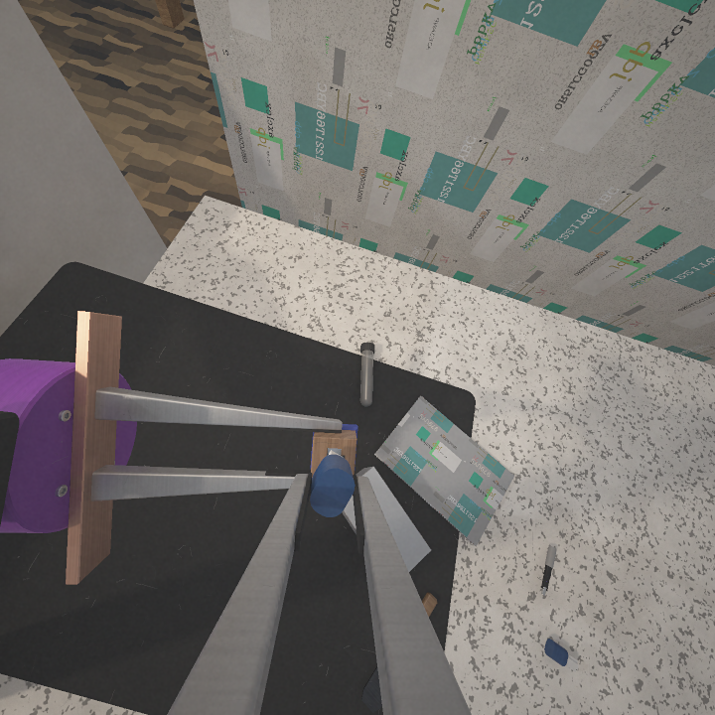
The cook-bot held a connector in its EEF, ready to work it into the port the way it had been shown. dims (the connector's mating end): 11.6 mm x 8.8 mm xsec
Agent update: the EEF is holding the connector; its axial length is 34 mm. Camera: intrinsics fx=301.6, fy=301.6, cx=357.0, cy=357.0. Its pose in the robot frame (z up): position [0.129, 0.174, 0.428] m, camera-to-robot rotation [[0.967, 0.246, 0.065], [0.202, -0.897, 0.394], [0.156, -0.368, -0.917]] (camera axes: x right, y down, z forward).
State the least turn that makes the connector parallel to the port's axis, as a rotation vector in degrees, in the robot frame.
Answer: [5, -2, -1]
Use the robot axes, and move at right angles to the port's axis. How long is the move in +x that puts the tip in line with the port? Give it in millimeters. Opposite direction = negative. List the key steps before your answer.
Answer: Move right ≈ 1.3 mm, along [0.98, 0.16, 0.07]
Move away from the camera ≈ 1.2 mm, along [0.18, -0.90, -0.41]
x: 1.3 × 0.98 + 1.2 × 0.18 = 1.5 mm
Answer: 1.5
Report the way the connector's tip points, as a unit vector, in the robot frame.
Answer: [-0.03, 0.33, -0.94]
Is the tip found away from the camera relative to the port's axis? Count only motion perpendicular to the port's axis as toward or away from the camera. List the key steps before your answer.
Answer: Tip at (330, 464), port at (333, 460)
Gap along the axis ≈ 8.2 mm
Pushed straight in, it lands at (330, 457)
Its miss has a component of 2.4 px toward the camera
Scale that way ≈ 1.98 px/mm
Offset = 2.4 / 1.98 = 1.2 mm
Answer: No
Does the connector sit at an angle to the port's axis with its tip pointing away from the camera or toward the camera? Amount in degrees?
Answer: Away, 5°
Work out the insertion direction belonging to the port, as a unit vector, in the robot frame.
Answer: [0.00, 0.41, -0.91]
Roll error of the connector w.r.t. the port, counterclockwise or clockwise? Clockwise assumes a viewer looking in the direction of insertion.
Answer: Clockwise
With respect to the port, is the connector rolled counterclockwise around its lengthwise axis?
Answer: No
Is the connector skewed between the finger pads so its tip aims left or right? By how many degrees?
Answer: Left, 2°
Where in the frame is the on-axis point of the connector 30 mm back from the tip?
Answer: (332, 488)
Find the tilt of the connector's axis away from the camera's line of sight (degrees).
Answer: 17°
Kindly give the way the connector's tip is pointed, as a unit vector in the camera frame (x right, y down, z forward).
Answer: [-0.11, 0.05, 0.99]
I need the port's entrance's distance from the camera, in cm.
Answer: 15.9 cm
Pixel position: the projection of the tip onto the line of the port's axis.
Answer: (333, 466)
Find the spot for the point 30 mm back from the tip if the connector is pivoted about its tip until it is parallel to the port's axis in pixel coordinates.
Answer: (327, 495)
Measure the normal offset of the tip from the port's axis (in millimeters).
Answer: 1.8 mm
